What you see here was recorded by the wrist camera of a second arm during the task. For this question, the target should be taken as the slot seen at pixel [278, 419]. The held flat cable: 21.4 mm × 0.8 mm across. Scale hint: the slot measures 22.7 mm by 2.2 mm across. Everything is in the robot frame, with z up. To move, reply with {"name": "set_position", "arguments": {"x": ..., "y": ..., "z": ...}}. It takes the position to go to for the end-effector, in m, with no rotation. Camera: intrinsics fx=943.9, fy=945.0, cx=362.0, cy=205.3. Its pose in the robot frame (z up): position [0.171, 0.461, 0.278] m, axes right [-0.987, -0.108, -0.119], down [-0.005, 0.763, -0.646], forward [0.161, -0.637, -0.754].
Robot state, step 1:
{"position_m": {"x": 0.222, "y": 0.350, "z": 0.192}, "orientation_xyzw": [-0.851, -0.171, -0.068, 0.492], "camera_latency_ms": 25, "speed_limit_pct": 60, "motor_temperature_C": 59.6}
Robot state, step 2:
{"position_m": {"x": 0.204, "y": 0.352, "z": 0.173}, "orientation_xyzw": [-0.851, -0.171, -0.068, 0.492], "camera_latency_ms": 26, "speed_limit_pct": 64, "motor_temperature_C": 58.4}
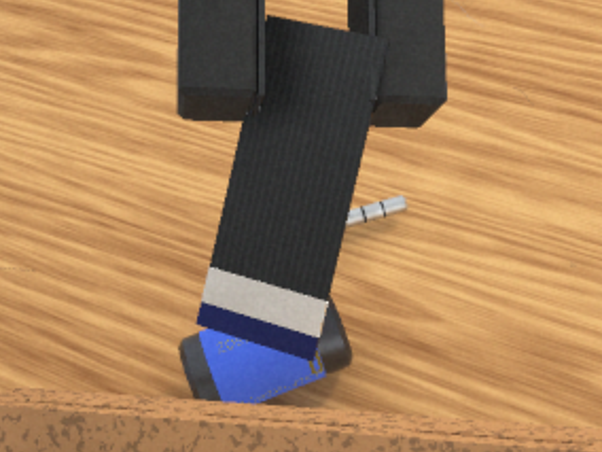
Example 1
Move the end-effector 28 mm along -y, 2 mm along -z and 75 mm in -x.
{"name": "set_position", "arguments": {"x": 0.129, "y": 0.324, "z": 0.171}}

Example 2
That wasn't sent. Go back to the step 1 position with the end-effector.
{"name": "set_position", "arguments": {"x": 0.222, "y": 0.350, "z": 0.192}}
